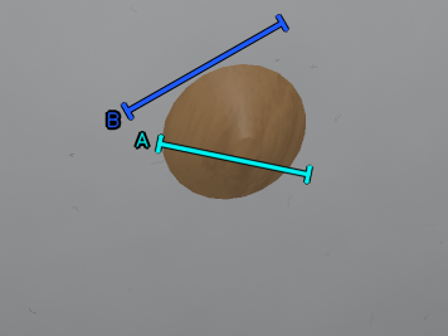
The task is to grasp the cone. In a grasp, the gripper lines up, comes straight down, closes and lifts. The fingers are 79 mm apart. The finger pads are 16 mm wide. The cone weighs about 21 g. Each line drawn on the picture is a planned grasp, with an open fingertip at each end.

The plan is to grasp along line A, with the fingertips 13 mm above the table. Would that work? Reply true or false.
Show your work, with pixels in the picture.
Open fingertips: (159, 143) and (308, 174)
Way in: clear.
The fingers overlap it by 7 mm from their tips.
They meet a corner or a slope.
That's too steep for friction to hold.
Answer: false
